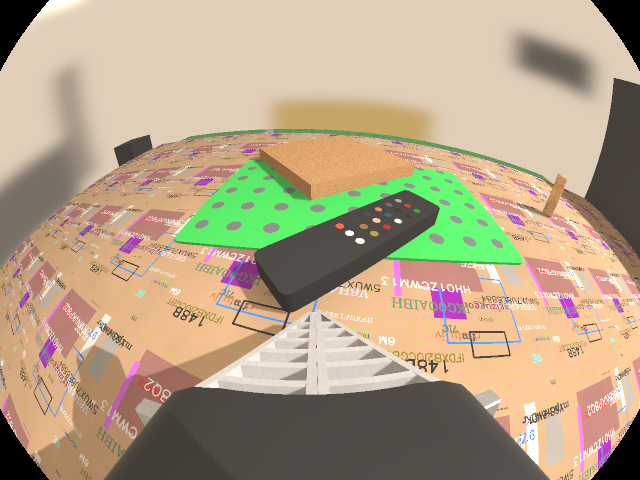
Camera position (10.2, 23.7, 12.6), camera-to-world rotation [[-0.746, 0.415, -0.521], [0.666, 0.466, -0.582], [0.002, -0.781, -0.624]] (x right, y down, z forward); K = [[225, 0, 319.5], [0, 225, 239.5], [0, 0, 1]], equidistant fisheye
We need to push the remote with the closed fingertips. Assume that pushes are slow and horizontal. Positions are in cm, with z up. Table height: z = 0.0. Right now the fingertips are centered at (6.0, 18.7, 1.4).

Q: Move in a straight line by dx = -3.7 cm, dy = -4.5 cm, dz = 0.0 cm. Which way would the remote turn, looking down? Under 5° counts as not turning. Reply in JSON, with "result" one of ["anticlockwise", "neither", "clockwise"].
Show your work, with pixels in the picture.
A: The push goes from (315, 323) to (313, 253).
In the picture, it goes mostly up.
The center of mass is at (365, 234). Projected to the push's height, it's at (366, 230).
The push's line passes left of the center of mass.
Pushing up, left of the center of mass, turns it clockwise.
Answer: {"result": "clockwise"}

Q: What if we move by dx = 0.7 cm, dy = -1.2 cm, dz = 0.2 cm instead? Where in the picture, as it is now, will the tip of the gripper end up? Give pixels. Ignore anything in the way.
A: (291, 314)

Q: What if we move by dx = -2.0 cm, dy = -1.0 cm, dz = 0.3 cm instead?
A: (329, 291)
